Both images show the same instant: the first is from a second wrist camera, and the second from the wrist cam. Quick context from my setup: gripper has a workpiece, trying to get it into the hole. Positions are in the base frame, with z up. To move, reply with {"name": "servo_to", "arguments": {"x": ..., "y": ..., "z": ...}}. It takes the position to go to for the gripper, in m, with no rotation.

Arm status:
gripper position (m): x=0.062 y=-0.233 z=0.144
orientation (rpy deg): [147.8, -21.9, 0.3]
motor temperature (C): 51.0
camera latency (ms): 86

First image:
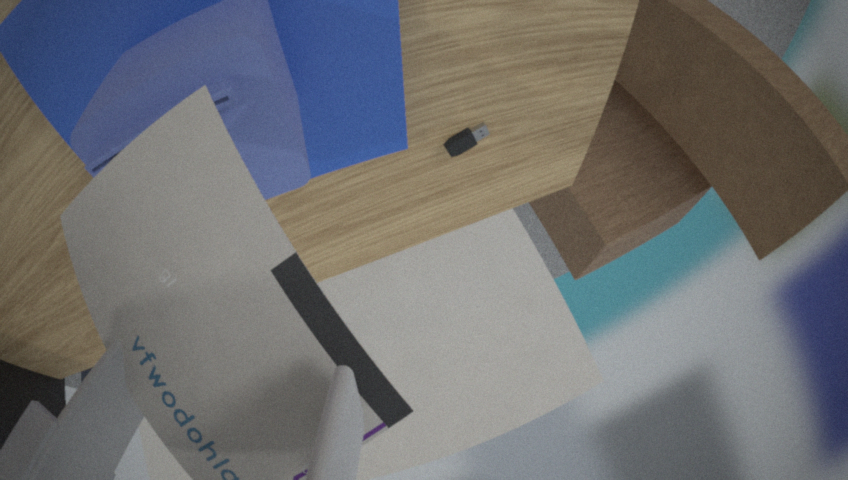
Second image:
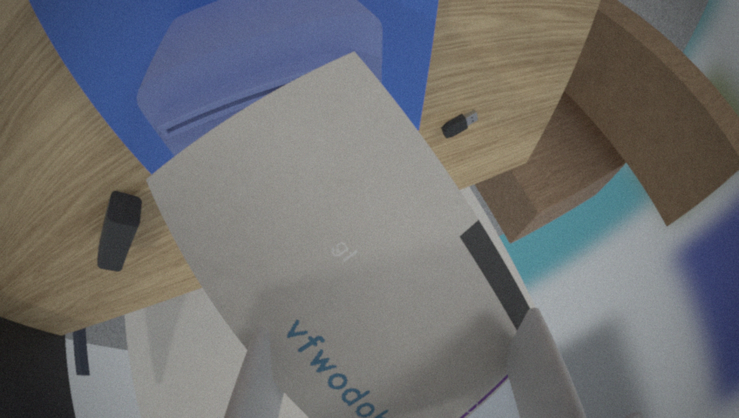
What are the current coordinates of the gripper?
x=0.062 y=-0.233 z=0.144
